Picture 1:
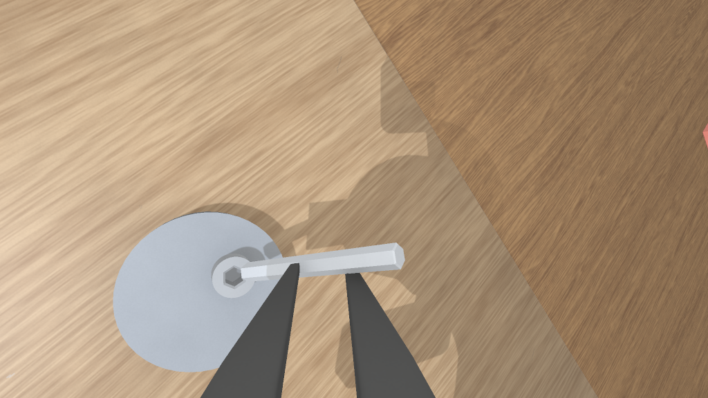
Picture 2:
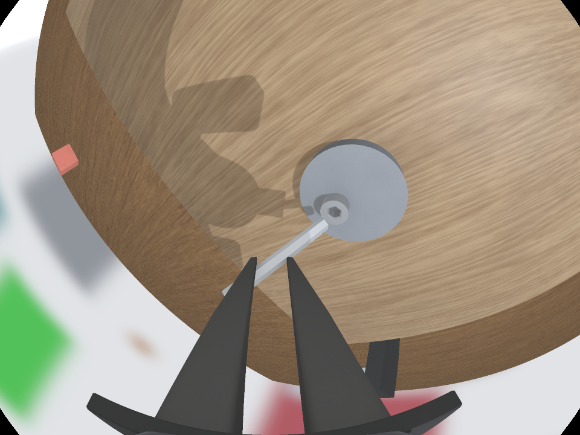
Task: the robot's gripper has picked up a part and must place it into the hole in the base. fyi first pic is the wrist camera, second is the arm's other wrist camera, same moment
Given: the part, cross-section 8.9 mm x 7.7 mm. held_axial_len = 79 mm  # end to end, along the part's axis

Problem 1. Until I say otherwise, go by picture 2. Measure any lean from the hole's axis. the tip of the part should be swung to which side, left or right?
left

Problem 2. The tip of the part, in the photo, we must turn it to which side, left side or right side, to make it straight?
left

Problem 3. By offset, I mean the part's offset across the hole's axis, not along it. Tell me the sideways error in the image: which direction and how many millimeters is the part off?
Left, 4.4 mm

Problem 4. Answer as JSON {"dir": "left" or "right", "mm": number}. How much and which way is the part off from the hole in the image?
{"dir": "left", "mm": 4.4}

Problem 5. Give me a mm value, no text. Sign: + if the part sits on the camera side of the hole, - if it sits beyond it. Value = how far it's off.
-4.3

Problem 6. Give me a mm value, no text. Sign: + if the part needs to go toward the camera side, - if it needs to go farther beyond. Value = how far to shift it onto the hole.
4.3

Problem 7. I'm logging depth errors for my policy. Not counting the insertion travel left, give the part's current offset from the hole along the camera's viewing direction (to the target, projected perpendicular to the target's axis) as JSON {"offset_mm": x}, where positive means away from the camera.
{"offset_mm": 4.3}

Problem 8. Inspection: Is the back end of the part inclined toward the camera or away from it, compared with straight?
The back end is inclined 15° away from the camera.

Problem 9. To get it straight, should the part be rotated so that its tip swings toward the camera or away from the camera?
Away from the camera

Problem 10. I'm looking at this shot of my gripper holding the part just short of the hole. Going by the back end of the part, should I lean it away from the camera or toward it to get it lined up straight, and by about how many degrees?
Toward the camera, 15°
